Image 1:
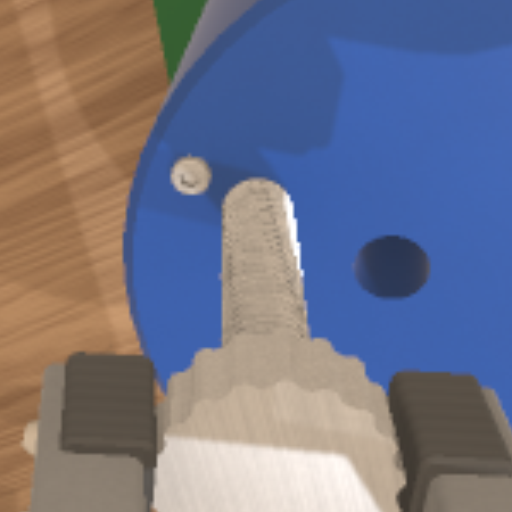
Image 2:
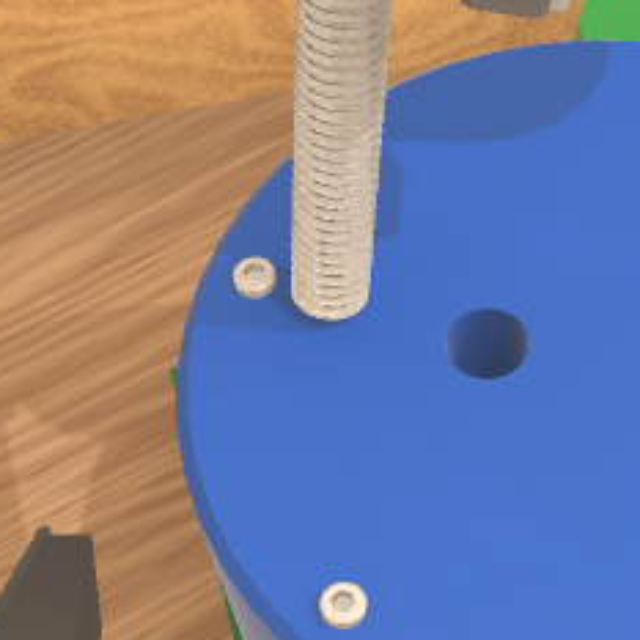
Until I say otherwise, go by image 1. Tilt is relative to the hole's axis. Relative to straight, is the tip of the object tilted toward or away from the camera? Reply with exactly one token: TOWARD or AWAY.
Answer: AWAY

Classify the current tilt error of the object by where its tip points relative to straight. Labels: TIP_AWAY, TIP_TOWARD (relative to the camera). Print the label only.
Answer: TIP_AWAY

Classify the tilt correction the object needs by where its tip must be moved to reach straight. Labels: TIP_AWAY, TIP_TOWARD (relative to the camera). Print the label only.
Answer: TIP_TOWARD

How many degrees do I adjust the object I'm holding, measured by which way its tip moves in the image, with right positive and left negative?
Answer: 8°

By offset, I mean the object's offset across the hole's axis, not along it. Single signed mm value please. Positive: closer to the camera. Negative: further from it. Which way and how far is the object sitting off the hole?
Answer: 7.0

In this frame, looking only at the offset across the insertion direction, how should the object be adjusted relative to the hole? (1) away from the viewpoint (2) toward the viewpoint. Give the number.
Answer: 1

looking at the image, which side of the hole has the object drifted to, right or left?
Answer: left

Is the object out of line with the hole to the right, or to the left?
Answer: left

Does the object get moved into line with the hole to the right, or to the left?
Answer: right
